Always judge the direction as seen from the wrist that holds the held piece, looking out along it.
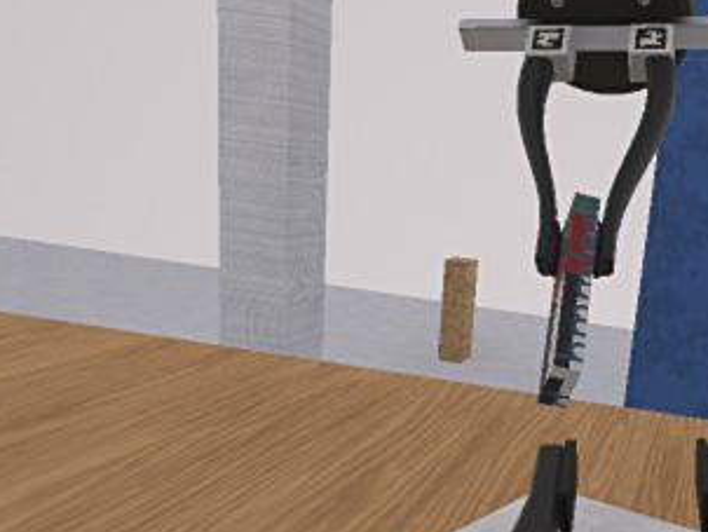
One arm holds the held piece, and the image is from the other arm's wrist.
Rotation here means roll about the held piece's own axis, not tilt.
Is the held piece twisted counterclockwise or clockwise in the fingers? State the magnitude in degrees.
counterclockwise, 21°
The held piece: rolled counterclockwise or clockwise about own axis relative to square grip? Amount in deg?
counterclockwise, 21°
